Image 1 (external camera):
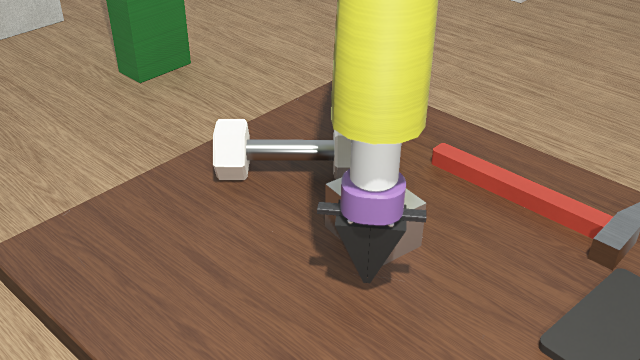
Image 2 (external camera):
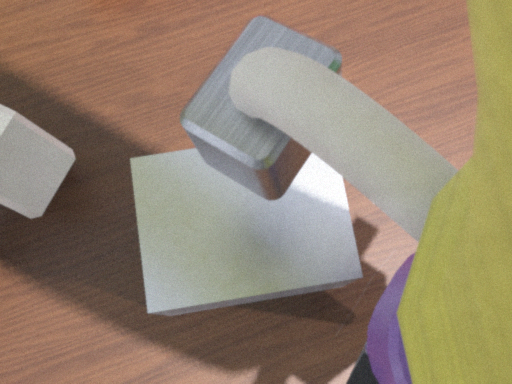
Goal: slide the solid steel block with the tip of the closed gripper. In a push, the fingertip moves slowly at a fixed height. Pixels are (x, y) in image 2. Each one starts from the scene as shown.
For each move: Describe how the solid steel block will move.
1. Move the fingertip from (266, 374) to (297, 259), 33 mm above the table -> It slides, and turns counterclockwise by about 30° (seen from above).
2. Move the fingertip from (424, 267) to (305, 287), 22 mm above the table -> It slides, and turns clockwise by about 25° (seen from above).
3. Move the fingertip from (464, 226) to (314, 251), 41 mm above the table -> It slides, and turns clockwise by about 10° (seen from above).
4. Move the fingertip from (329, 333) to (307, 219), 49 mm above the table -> It slides, and turns counterclockwise by about 30° (seen from above).
